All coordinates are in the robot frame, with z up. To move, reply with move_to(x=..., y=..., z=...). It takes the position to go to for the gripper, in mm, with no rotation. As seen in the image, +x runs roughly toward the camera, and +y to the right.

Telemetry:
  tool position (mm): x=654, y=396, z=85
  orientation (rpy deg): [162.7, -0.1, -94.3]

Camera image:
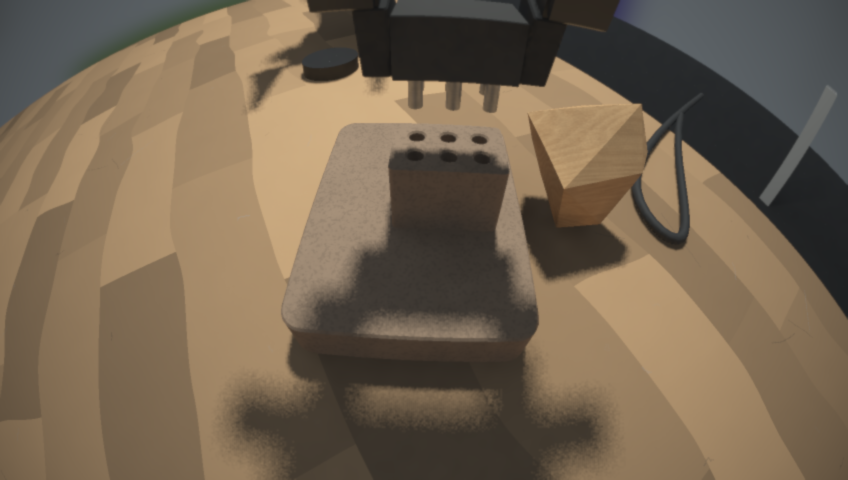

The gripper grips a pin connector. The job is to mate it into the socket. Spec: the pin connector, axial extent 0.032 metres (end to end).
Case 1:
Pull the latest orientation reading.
[162.7, -0.1, -94.3]
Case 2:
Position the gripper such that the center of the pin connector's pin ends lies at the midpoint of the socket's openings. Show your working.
Now at x=654, y=396, z=85
Move by x=0, y=0, z=-20
x: 654 + 0 = 654
y: 396 + 0 = 396
z: 85 - 20 = 65
Final answer: move_to(x=654, y=396, z=65)
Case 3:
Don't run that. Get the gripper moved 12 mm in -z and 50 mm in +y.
move_to(x=654, y=446, z=73)
